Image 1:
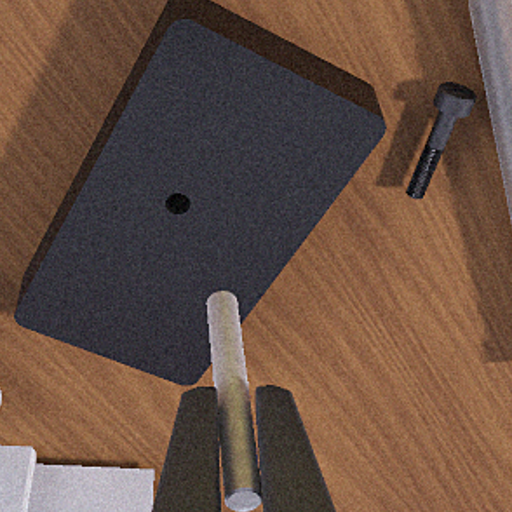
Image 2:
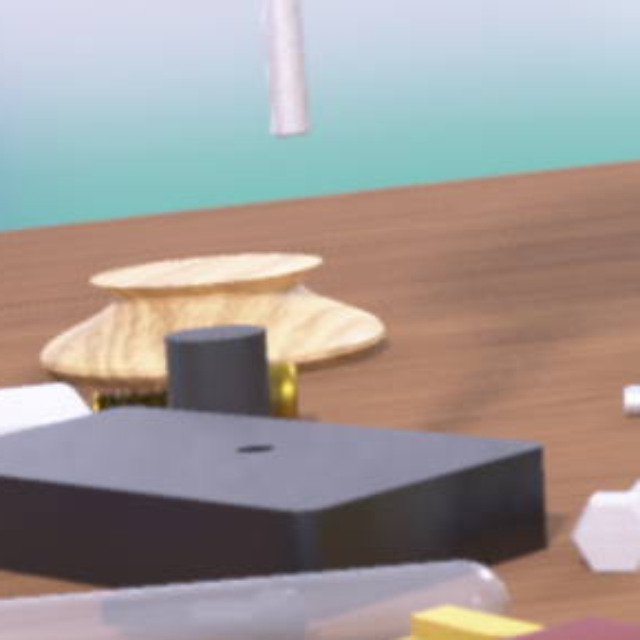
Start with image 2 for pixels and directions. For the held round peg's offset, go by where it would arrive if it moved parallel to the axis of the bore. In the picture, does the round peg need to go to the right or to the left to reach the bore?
It needs to go to the left.
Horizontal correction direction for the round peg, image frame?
left
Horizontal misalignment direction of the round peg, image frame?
right
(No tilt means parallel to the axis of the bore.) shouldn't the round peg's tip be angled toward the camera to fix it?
yes
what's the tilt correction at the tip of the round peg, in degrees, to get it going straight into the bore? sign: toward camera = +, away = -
+2°
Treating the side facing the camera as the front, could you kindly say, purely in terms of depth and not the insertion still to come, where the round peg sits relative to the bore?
In front of it
